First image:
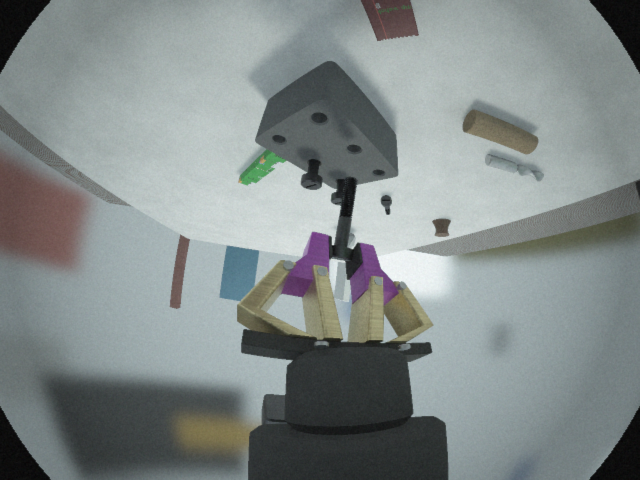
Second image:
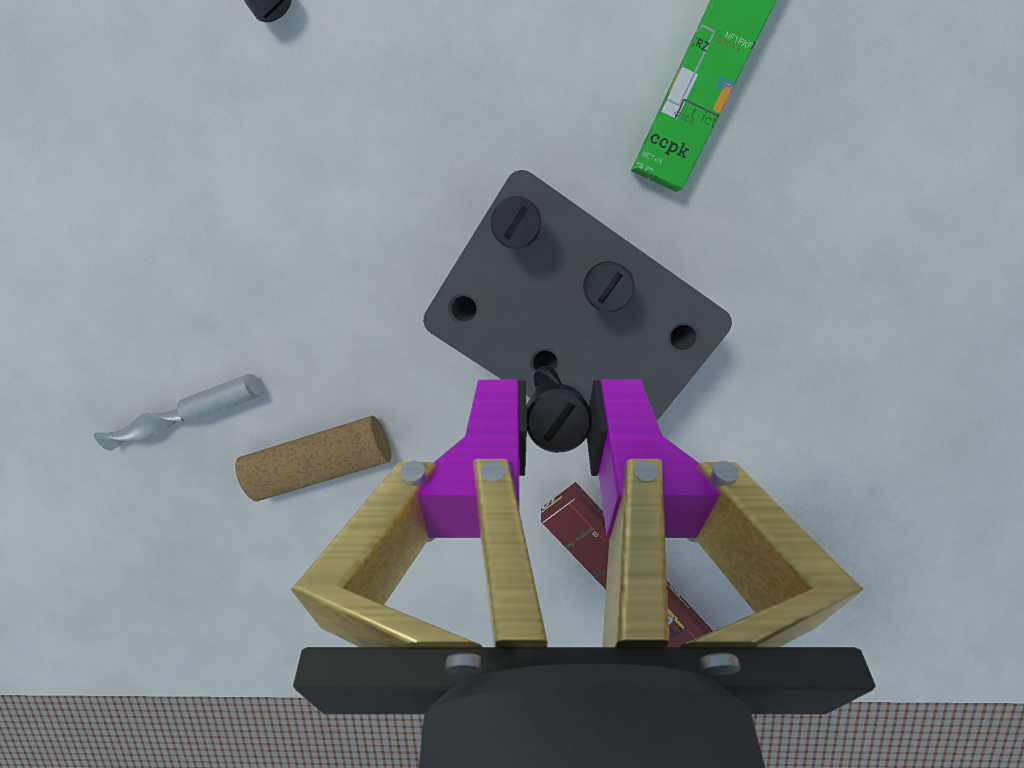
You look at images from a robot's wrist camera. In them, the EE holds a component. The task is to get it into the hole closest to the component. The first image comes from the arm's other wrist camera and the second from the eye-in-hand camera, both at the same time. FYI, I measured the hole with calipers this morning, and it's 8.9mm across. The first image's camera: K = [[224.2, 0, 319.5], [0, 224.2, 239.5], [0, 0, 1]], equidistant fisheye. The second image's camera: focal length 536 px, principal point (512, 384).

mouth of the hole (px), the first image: (353, 149)
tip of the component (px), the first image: (351, 179)
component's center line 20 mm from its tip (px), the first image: (346, 210)
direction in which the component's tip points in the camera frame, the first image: [0.18, -0.97, 0.15]
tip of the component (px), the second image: (545, 377)
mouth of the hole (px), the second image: (545, 363)
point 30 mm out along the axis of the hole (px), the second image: (545, 387)
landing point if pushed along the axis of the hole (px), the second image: (545, 361)
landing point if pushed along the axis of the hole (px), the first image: (353, 150)

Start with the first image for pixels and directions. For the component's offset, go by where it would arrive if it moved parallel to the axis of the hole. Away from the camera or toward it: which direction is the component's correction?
Toward the camera.

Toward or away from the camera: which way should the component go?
Toward the camera

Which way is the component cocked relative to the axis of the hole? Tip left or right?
right

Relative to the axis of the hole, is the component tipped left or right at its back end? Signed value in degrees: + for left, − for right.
+4.2

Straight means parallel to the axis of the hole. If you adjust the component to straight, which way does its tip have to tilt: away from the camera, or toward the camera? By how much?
Away from the camera, 2.3 degrees

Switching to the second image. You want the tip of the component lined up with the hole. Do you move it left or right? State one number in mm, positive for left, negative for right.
0.0

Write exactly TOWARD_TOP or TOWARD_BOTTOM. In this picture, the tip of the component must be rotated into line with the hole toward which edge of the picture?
TOWARD_TOP
